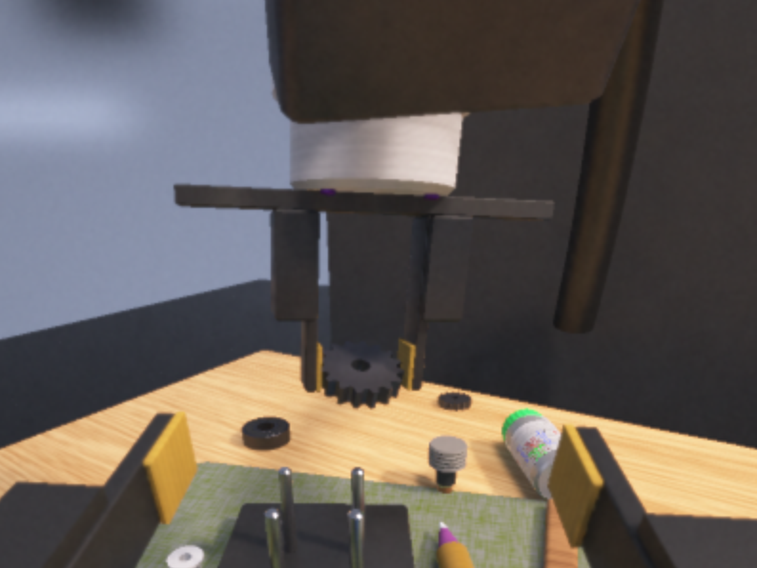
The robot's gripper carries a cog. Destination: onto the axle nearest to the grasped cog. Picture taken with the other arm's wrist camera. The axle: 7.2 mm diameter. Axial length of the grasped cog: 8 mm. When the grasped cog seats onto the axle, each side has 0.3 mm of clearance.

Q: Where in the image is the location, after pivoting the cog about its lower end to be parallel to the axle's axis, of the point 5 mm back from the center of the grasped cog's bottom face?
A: x=357, y=369
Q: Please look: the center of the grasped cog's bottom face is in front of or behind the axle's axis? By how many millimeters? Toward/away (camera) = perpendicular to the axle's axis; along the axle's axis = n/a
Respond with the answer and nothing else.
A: in front, 4.0 mm
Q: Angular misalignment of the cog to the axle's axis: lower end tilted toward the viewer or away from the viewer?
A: away
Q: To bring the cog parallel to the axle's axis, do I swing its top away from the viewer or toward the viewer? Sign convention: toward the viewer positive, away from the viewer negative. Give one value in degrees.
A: -17
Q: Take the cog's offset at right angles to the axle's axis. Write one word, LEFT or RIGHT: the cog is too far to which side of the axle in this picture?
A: RIGHT
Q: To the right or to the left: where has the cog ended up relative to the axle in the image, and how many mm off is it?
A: To the right, 1.9 mm
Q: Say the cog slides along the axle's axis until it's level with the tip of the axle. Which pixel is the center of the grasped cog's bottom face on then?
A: x=360, y=517
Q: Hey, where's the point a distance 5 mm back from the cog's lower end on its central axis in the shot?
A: x=359, y=371
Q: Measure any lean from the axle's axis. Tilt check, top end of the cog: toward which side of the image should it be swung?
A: Left
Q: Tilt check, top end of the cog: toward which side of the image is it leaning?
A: Right
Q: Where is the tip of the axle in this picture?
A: x=355, y=512
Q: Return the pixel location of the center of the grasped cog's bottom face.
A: x=358, y=381
